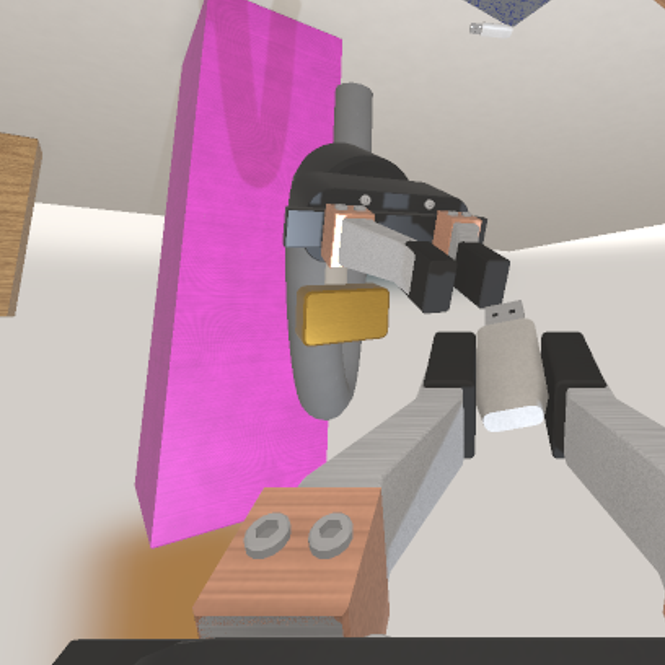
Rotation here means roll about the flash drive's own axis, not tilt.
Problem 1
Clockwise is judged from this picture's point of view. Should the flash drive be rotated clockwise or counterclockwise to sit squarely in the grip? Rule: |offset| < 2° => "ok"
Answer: clockwise
